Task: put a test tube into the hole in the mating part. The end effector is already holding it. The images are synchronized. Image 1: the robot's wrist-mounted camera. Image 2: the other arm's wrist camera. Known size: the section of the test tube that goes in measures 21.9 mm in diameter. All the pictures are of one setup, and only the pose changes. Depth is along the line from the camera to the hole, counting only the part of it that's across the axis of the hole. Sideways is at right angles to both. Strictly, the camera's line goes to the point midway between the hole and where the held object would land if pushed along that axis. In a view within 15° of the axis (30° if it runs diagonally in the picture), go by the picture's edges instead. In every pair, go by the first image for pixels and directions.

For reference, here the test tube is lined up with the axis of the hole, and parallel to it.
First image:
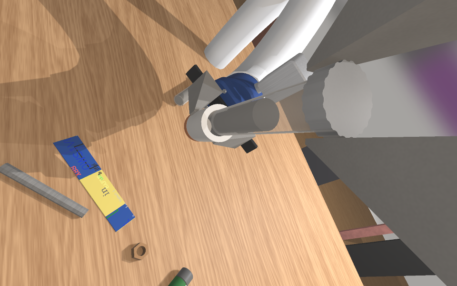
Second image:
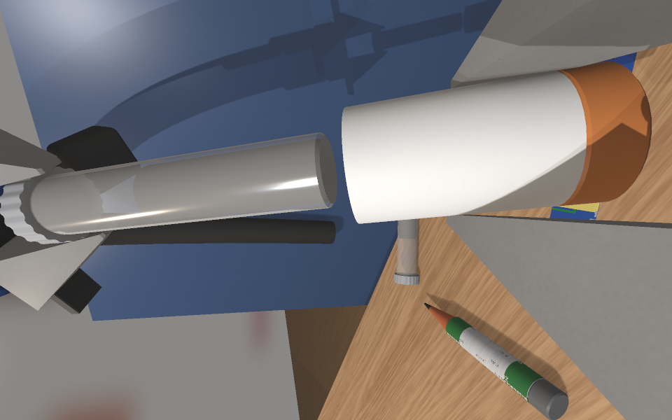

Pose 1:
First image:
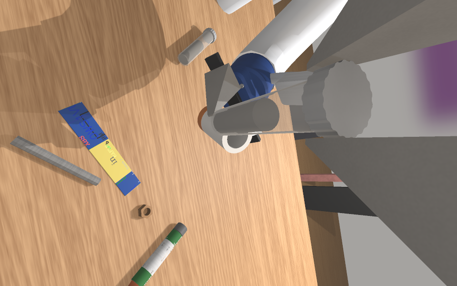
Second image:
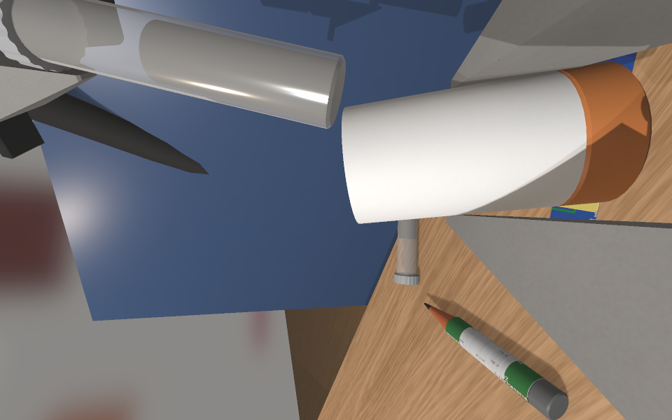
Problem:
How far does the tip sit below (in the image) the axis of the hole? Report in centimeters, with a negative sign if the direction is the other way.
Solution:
-0.3
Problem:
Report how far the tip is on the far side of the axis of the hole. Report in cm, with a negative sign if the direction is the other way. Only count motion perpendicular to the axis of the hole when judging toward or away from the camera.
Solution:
-2.5
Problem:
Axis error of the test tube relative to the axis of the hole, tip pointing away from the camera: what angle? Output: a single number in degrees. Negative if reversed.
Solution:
15
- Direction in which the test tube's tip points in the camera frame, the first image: [-0.44, -0.02, 0.90]

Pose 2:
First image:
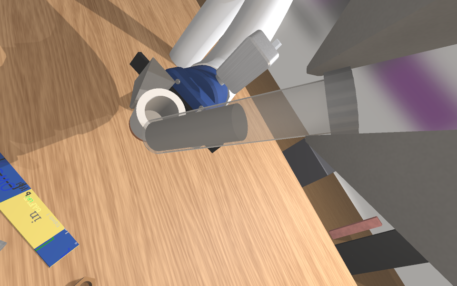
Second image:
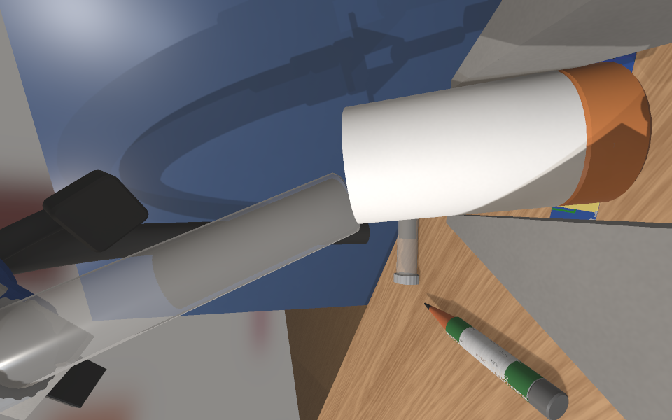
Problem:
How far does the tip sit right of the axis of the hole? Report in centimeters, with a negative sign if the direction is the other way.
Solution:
-0.5
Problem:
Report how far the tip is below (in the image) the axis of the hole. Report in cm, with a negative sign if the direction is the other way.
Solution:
1.8
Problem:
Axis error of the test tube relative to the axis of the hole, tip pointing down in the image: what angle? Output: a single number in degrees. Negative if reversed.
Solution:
4
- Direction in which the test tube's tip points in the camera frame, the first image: [-0.88, 0.11, 0.47]
